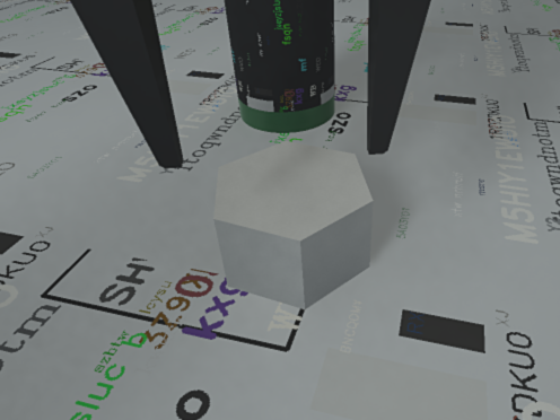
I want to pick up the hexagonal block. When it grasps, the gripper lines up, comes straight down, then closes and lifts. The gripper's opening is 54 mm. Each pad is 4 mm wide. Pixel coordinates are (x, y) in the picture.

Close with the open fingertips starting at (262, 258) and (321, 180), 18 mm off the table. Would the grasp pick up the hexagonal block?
No
